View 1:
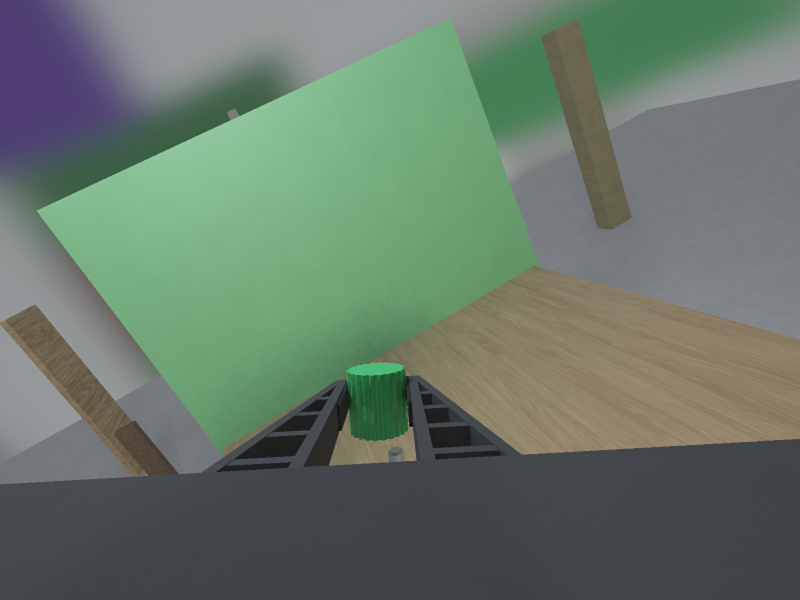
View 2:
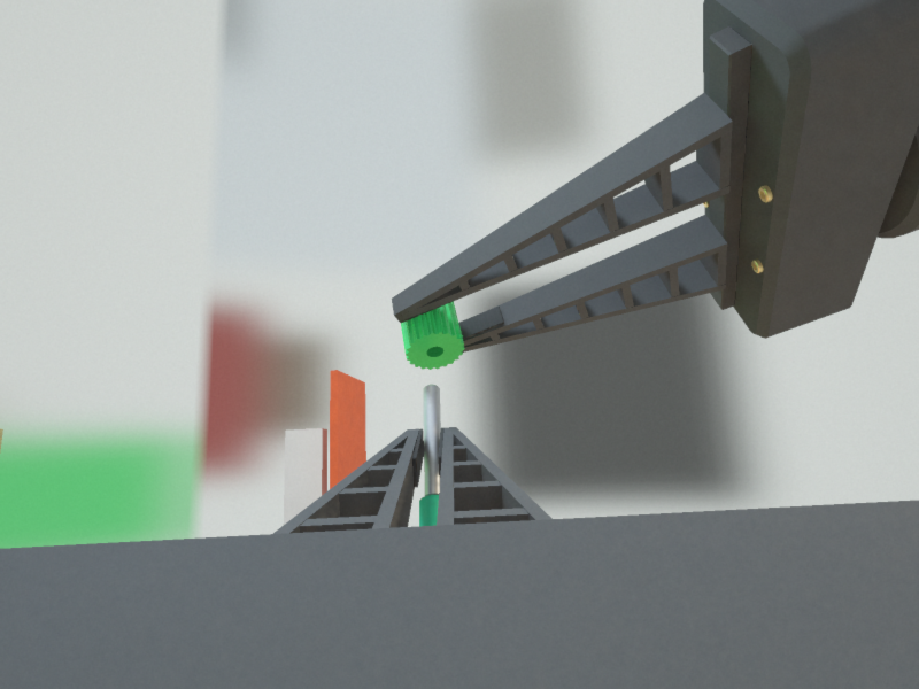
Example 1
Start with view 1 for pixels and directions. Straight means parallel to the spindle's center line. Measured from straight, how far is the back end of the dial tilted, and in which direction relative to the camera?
9°, away from the camera

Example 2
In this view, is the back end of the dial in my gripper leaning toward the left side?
No

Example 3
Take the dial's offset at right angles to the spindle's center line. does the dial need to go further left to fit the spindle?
no

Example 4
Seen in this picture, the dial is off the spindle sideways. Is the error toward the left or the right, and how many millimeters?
Toward the left, 5 mm

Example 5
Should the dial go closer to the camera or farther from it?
Farther

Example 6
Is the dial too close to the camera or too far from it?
Too close
